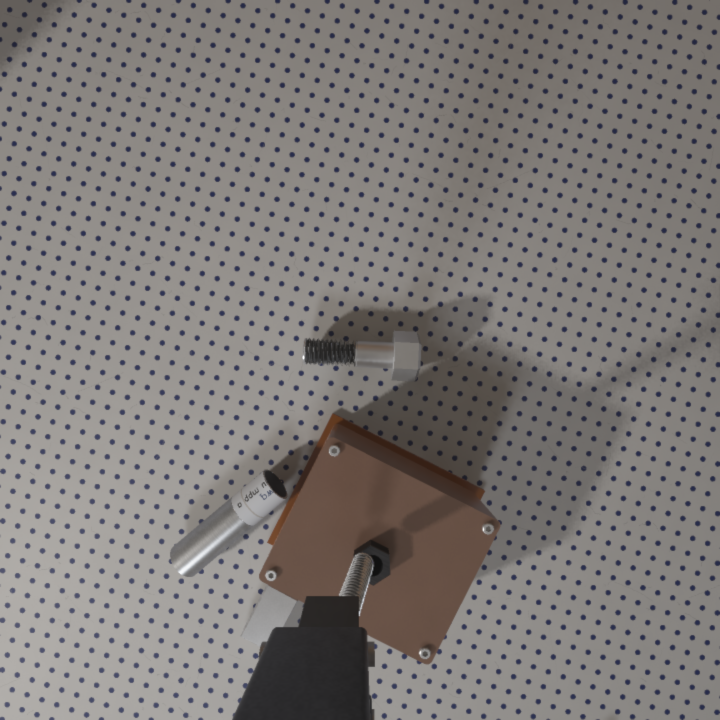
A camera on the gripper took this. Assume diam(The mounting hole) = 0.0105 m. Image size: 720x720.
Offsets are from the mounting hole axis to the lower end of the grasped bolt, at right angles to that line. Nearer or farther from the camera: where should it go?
farther
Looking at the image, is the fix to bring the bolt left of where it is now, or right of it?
The fix is to bring it right.
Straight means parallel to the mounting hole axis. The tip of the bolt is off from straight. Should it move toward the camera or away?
away
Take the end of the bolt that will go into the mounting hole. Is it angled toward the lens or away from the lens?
Toward the lens
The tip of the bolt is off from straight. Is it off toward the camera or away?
toward
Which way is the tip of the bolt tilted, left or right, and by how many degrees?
Right, 12.0 degrees
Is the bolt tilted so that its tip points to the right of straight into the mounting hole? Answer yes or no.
yes
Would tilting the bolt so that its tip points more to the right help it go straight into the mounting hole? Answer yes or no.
no
